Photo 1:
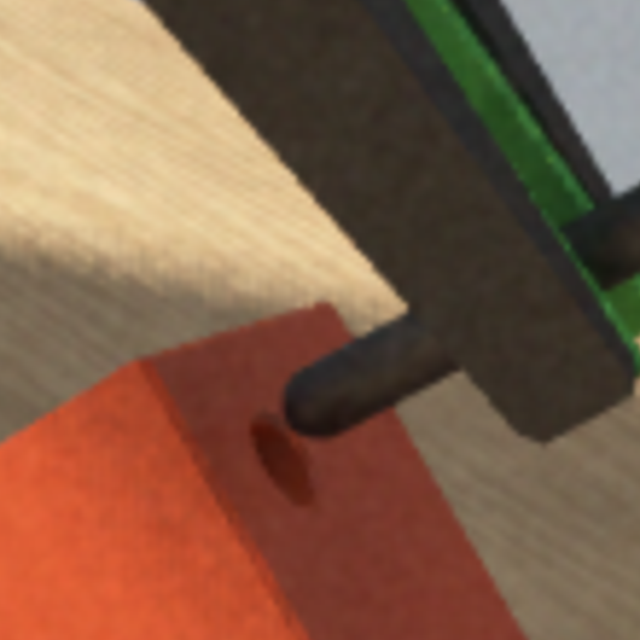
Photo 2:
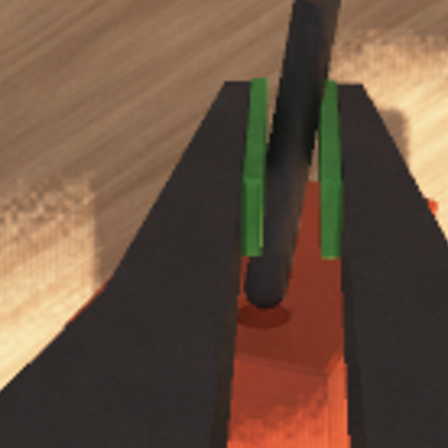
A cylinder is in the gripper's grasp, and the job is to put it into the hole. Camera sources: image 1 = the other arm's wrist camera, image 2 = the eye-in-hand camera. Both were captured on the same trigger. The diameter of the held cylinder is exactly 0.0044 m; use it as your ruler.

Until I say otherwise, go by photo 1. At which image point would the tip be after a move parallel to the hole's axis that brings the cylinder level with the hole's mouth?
(265,433)
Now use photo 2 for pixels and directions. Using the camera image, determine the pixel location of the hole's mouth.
(262,312)
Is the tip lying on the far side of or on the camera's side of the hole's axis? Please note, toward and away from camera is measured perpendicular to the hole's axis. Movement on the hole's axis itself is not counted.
Camera's side
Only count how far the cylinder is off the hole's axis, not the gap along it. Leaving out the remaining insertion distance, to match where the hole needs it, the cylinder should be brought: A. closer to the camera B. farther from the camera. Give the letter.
B
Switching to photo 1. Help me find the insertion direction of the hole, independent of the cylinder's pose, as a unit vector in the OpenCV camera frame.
[-0.79, 0.50, 0.36]
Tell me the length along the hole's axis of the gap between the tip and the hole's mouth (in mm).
2 mm
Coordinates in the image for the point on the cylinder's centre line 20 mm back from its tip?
(561,270)
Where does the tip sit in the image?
(291,417)
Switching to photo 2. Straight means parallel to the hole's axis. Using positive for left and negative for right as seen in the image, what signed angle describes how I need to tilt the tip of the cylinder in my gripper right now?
-9.6°
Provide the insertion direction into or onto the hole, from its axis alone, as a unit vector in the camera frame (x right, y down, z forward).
[0.02, 0.94, 0.34]
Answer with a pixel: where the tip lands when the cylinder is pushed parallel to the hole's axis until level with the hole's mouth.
(262,322)
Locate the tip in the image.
(262,306)
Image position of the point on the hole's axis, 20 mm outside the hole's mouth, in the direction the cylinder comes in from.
(261,128)
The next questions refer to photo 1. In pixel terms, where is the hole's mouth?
(287,460)
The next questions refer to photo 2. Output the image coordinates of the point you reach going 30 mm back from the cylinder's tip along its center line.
(313,22)
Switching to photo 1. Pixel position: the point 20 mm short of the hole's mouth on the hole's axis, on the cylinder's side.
(567,287)
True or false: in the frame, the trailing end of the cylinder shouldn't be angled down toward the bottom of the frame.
True
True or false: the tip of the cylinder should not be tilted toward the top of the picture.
True
